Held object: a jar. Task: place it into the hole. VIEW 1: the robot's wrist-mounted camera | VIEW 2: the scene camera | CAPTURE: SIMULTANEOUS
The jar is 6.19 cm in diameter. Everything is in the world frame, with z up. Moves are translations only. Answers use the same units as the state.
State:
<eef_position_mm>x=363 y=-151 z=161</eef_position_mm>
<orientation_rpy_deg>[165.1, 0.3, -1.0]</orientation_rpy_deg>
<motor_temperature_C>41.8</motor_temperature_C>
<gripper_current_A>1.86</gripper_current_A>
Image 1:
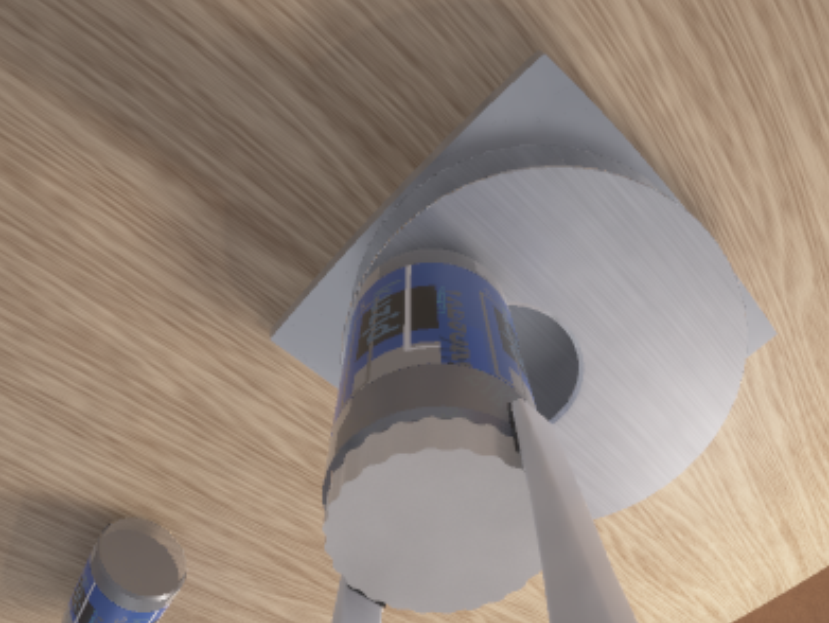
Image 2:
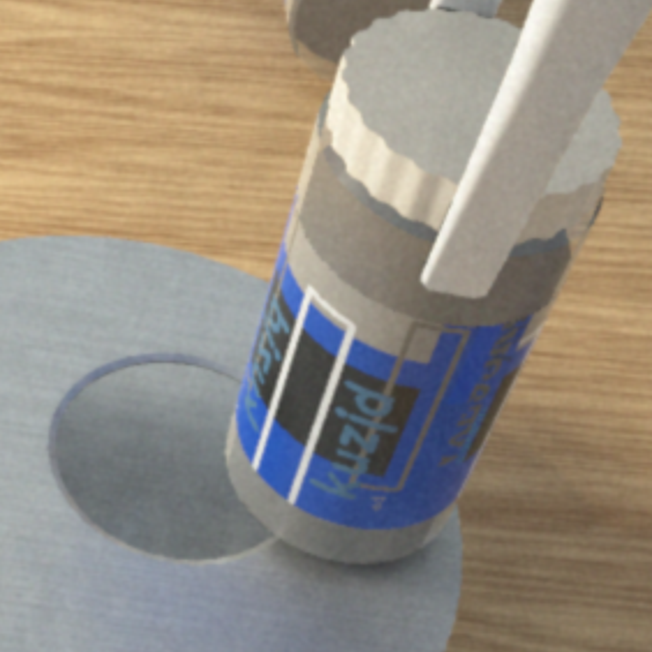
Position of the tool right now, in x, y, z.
x=363 y=-151 z=161
